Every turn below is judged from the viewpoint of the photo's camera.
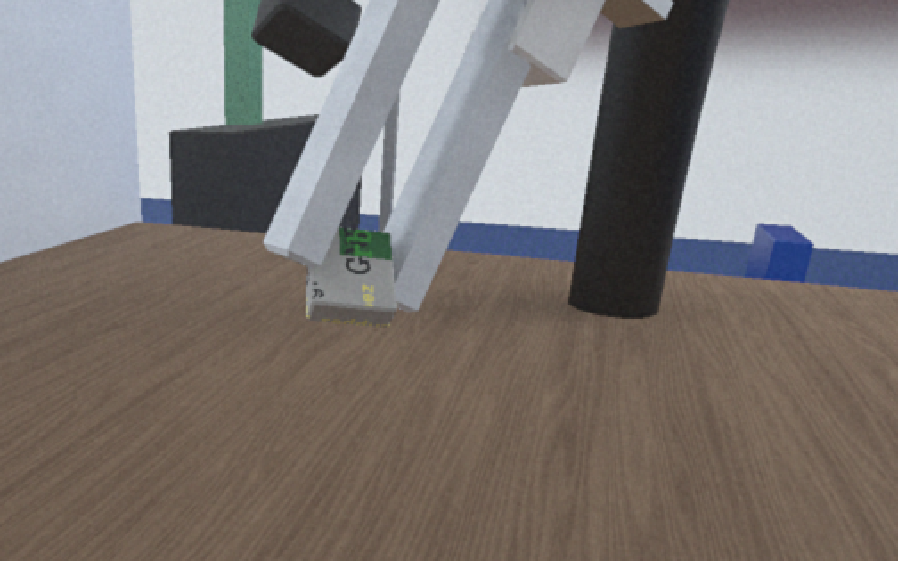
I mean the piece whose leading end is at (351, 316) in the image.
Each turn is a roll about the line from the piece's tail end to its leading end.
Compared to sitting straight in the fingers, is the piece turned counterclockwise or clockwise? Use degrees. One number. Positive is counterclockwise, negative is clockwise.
26
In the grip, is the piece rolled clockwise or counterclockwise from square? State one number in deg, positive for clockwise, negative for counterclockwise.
-26
